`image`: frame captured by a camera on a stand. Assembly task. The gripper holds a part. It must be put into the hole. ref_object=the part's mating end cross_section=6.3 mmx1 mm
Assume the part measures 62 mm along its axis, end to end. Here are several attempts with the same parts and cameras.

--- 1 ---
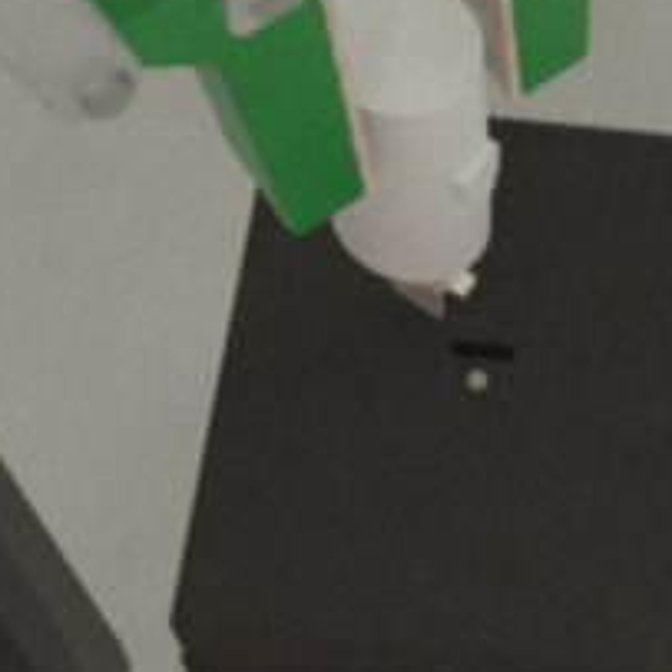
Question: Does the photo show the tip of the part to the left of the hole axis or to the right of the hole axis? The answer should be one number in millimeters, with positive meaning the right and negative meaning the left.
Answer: -6.1
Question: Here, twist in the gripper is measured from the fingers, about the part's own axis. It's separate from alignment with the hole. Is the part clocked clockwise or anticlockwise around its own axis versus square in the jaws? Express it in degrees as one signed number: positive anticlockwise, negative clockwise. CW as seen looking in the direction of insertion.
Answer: 21
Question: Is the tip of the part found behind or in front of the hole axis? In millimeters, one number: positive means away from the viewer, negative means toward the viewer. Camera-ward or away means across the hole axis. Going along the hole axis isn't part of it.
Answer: 7.3
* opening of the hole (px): (482,350)

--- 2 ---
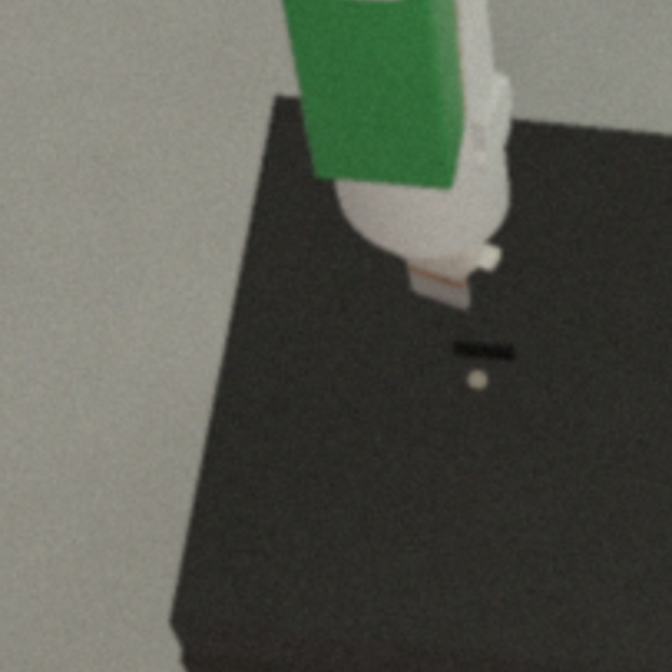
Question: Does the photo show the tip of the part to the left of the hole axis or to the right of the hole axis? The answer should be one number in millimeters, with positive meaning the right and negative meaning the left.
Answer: -3.5
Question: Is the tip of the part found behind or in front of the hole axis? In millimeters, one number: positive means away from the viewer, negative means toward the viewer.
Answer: 0.7
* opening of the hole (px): (482,350)

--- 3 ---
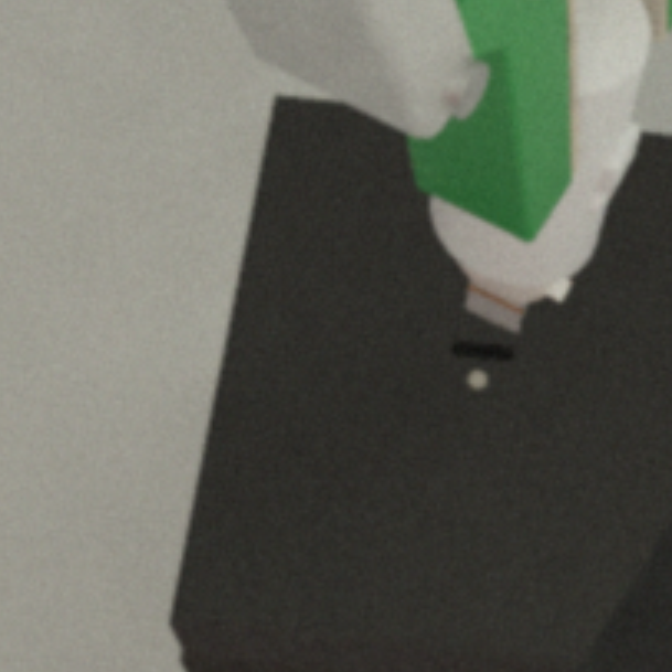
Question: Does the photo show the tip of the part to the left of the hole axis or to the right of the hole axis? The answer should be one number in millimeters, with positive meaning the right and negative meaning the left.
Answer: 1.7
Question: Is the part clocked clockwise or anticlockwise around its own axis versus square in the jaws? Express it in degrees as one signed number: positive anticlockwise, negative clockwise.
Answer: 4
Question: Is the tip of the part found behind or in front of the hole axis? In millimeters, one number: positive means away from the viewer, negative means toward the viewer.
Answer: 0.4
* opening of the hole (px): (482,350)

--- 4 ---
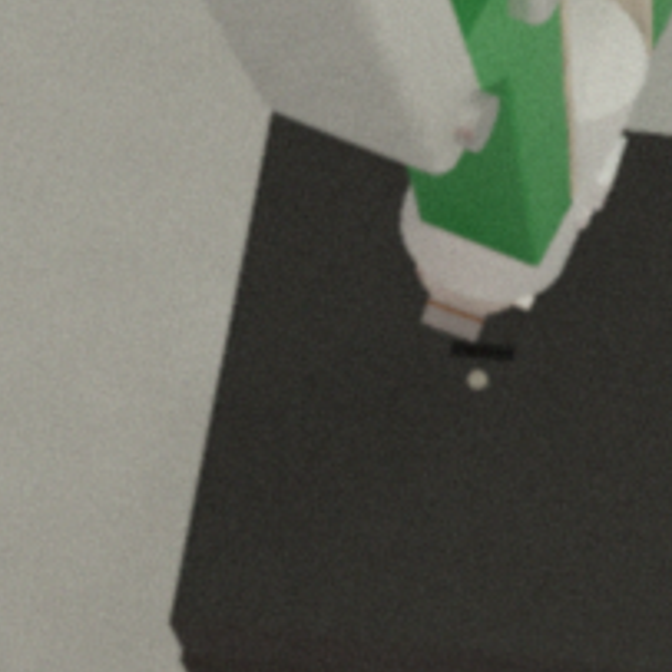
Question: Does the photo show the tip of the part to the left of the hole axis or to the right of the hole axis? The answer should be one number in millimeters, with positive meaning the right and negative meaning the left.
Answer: -3.3
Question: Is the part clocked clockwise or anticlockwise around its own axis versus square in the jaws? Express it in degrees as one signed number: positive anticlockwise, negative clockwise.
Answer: 8
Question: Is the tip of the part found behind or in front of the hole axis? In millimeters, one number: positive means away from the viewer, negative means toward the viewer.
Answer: 1.2
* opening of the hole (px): (482,350)

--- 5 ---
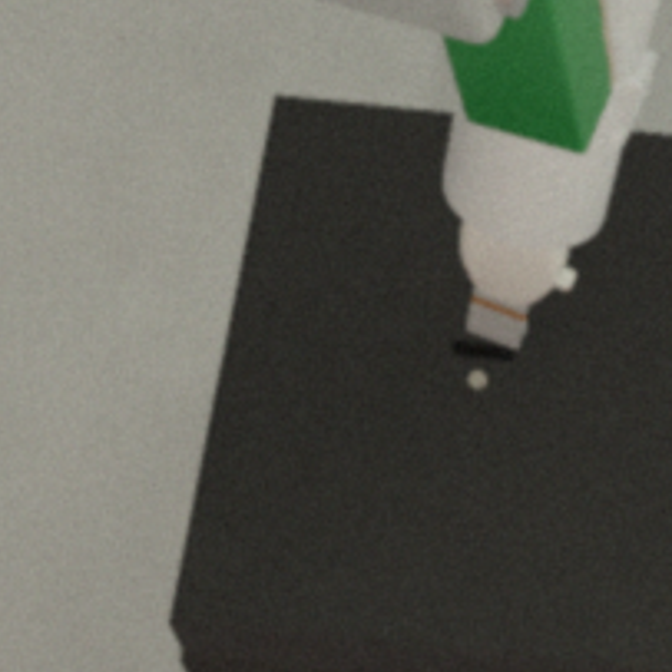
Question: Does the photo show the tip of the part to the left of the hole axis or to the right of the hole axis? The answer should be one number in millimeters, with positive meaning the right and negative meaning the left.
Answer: 1.4
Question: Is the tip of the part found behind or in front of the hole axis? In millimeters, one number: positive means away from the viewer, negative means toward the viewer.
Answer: 0.7
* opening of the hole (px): (482,350)

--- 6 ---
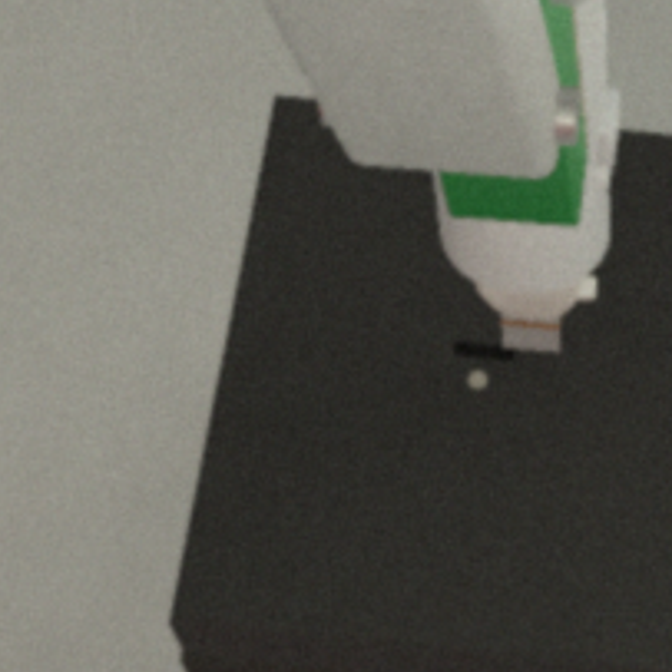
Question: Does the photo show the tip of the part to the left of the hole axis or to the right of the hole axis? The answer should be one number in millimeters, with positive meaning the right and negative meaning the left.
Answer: 5.6
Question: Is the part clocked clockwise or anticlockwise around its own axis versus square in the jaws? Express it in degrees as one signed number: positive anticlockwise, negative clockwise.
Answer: 0
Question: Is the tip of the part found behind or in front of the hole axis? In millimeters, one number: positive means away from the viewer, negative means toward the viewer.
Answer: -1.1
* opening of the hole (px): (482,350)

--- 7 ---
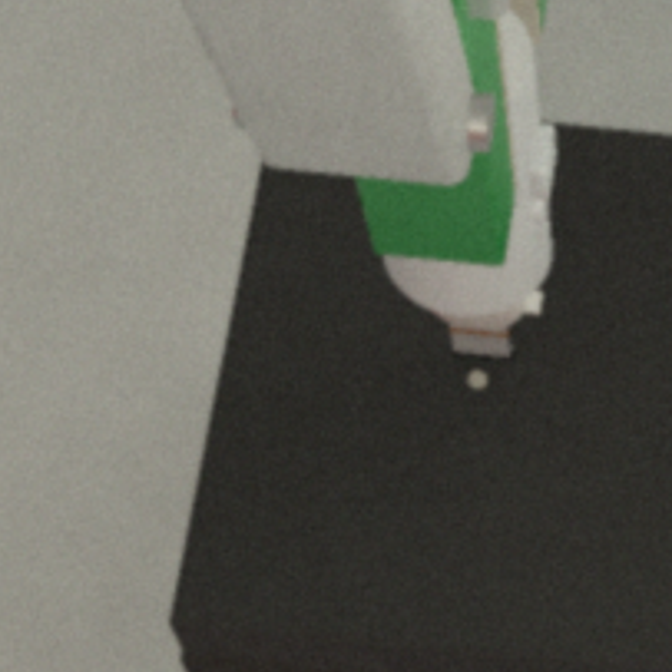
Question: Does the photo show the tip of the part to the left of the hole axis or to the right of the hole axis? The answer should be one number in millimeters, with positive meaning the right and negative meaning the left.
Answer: 0.0
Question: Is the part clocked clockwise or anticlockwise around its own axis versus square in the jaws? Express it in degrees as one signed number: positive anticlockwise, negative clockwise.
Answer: 0
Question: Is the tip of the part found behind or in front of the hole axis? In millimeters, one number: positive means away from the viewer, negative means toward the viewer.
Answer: 0.0
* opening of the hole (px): (482,350)

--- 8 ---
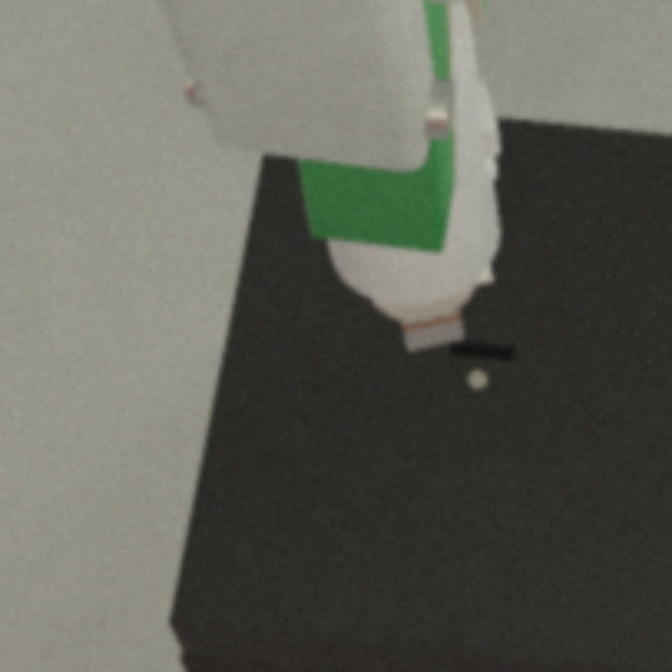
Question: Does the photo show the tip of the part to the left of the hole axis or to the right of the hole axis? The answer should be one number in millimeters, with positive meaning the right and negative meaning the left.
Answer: -5.0
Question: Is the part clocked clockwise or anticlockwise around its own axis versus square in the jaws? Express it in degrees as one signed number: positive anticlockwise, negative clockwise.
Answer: 20
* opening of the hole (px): (482,350)
